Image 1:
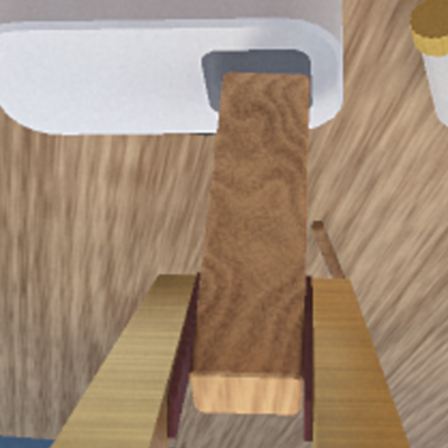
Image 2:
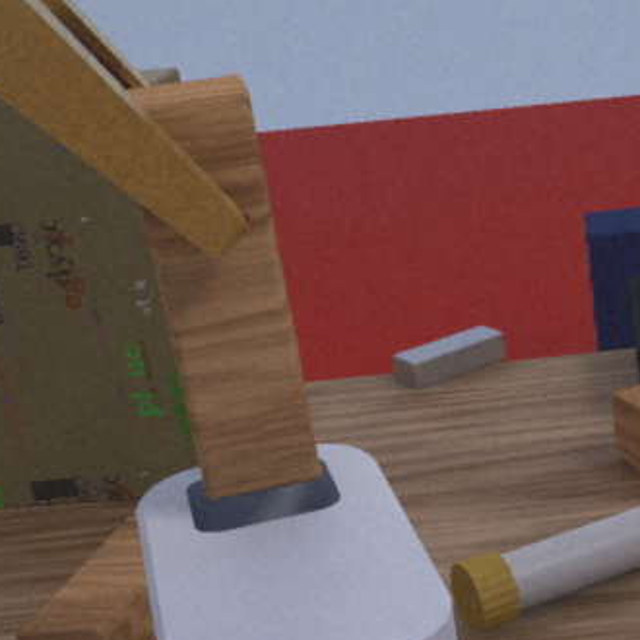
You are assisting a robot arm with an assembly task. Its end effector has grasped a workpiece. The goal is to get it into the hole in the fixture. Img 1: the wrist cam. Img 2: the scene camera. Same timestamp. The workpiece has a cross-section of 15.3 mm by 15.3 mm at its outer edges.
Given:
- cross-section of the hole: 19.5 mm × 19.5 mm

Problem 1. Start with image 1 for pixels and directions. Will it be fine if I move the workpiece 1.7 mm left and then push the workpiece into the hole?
No. Twist the workpiece 3.5 degrees counterclockwise, as seen from its rear end. Then make that move, and guide it straight in.
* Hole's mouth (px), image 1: (258, 83)
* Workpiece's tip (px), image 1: (266, 98)
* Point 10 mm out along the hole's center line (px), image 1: (255, 129)
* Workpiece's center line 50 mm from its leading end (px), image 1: (247, 383)
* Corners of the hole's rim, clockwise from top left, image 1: (198, 50), (310, 48), (313, 113), (211, 115)
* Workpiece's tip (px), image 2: (261, 469)
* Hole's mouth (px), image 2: (262, 493)
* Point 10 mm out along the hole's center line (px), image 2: (248, 426)
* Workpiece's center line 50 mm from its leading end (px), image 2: (185, 105)
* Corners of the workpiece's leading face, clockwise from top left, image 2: (206, 459), (309, 440), (319, 479), (210, 501)
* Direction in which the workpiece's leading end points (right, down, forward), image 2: [0.09, 0.90, 0.42]
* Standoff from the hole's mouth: 2.8 mm
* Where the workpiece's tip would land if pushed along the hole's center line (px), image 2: (265, 487)
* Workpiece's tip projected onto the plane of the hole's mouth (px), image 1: (267, 85)

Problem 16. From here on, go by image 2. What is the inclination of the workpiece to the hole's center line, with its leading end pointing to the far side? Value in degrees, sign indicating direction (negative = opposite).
0.7
